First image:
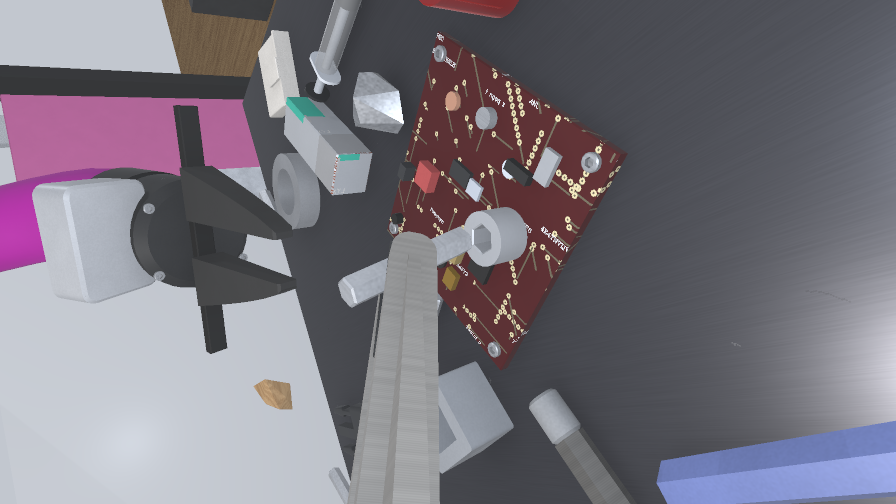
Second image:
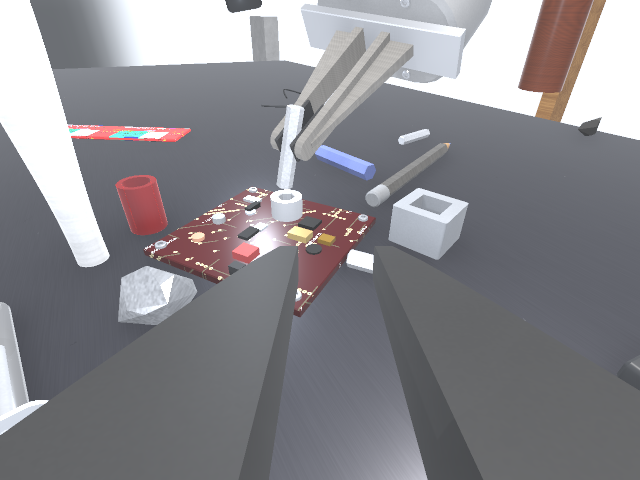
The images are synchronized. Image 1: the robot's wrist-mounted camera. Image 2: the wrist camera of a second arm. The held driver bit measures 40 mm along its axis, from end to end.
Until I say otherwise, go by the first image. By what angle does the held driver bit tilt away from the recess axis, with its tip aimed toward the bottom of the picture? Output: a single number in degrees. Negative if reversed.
-10.6
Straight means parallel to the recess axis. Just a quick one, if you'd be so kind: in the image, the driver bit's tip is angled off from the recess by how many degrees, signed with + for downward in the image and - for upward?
-10.6°
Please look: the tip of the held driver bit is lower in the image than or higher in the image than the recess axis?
Higher
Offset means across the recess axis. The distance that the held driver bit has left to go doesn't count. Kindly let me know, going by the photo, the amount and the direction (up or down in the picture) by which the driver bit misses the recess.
Up, 1 mm
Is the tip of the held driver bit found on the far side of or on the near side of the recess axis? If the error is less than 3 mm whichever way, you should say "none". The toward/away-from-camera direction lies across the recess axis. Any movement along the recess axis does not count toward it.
none
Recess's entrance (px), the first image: (481, 239)
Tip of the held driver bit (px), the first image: (463, 239)
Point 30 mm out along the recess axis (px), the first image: (396, 256)
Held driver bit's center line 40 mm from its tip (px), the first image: (347, 293)
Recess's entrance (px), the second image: (286, 196)
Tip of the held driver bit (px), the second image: (284, 187)
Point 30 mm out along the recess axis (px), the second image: (283, 140)
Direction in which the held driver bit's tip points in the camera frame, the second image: [-0.19, 0.86, 0.48]
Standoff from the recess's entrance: 6 mm
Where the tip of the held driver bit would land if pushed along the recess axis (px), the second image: (284, 197)
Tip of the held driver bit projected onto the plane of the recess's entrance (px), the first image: (478, 236)
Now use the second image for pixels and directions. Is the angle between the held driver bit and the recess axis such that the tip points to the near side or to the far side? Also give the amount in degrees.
Near side, 2.3°
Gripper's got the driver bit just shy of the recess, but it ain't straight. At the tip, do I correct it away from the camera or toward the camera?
Away
